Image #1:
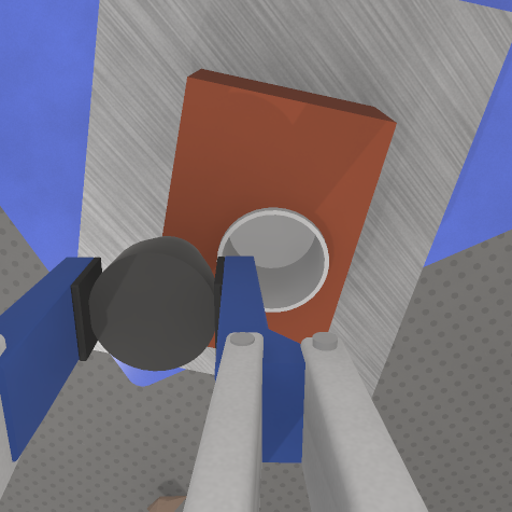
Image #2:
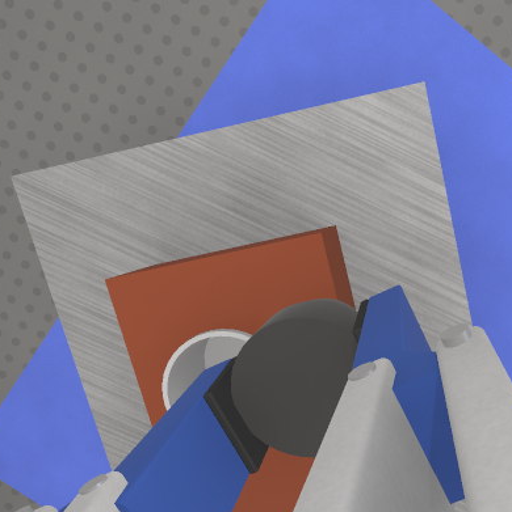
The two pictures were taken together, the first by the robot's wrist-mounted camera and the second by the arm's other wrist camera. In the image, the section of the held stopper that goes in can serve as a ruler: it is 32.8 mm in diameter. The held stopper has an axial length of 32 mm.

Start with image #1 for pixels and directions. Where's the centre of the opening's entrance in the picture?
[272, 263]
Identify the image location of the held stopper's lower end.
[169, 272]
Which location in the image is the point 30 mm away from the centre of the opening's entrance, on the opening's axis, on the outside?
[273, 309]
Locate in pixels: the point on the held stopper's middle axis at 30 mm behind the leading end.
[154, 310]
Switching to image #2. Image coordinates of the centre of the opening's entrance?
[225, 392]
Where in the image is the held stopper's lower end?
[326, 341]
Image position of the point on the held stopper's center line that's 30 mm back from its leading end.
[309, 386]
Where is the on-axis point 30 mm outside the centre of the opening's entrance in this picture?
[188, 434]
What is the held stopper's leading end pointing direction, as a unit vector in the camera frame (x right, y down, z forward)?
[0.02, -0.31, 0.95]
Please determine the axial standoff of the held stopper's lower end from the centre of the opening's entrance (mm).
2.8 mm
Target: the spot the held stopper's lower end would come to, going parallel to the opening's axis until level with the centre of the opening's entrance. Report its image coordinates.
[328, 338]
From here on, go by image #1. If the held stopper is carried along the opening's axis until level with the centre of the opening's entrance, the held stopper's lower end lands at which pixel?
[170, 268]
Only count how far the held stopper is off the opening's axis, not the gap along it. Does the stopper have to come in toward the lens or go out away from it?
in
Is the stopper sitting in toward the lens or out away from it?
out
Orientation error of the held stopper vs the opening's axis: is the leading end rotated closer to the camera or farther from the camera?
Farther
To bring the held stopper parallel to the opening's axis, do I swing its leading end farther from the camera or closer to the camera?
Closer
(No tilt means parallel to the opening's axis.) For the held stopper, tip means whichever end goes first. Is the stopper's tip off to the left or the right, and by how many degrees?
The left, 2°
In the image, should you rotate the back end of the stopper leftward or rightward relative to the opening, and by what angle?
Leftward, 2°
